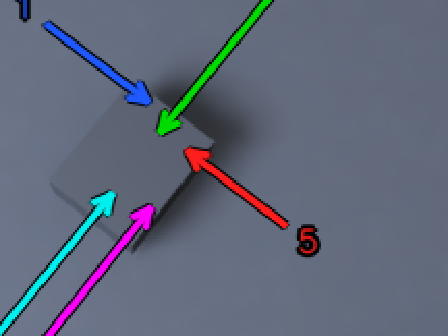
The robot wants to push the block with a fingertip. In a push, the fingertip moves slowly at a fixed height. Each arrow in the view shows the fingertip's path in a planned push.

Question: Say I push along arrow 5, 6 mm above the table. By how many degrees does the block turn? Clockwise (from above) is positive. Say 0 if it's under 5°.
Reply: -46
